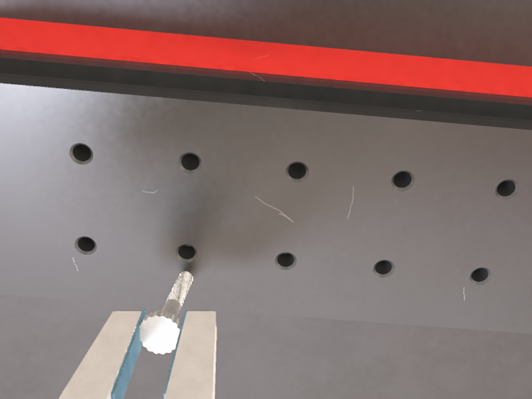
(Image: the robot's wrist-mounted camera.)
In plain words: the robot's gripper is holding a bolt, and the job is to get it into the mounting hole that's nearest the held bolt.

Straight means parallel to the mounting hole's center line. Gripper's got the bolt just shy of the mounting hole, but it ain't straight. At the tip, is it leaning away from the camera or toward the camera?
Away
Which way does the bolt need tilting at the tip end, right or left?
Left
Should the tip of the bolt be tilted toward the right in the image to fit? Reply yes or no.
no
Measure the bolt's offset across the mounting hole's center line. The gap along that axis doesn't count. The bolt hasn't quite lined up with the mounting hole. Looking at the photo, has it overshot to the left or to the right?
It has overshot to the right.
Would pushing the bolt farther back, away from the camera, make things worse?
Yes
